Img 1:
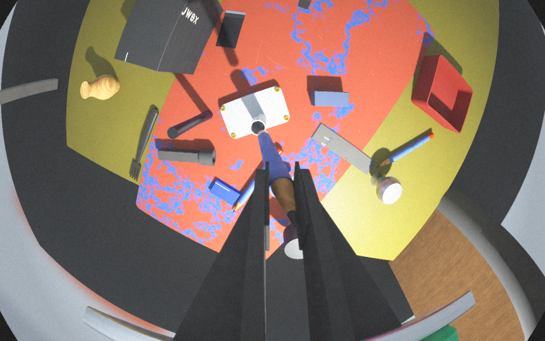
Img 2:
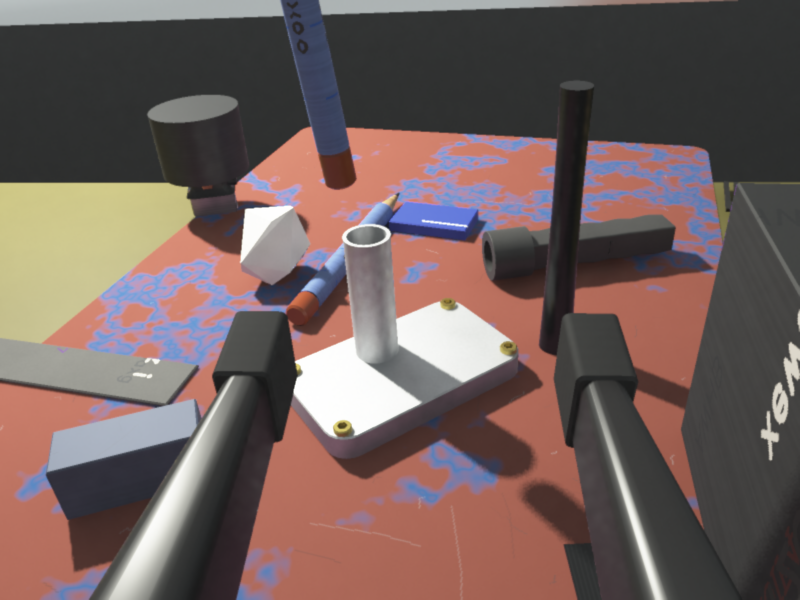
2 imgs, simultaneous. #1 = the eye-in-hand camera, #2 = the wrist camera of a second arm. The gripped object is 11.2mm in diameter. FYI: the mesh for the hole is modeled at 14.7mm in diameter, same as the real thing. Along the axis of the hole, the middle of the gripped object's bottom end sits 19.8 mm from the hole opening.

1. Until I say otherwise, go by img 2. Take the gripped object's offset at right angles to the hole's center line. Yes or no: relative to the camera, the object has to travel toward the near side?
Yes
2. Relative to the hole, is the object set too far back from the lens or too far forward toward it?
Too far back from the lens, 2.5 mm.
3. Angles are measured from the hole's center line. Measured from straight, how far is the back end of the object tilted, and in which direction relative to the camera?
3°, toward the camera
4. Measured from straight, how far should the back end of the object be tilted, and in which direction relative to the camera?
3°, away from the camera
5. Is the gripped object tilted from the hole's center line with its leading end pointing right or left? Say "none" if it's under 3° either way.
Right
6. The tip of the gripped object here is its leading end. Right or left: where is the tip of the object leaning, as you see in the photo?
right
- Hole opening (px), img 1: (257, 127)
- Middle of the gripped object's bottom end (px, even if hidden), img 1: (263, 135)
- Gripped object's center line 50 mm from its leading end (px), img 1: (268, 149)
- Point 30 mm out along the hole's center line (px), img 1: (255, 134)
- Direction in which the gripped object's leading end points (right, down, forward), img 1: [-0.12, -0.38, 0.92]
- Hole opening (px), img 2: (366, 235)
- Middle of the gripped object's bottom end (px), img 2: (341, 183)
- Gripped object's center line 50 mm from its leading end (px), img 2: (308, 37)
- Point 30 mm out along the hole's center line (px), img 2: (359, 156)
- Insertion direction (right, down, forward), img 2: [0.06, 0.84, 0.54]
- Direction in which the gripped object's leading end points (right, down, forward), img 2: [0.15, 0.80, 0.59]
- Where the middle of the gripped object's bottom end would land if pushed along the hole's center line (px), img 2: (347, 234)
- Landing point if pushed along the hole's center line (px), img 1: (263, 131)
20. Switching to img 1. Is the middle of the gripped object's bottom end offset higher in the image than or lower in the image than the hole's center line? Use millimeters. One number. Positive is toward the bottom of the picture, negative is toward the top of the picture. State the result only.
+3.6
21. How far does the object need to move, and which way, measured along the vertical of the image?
3.6 mm toward the top
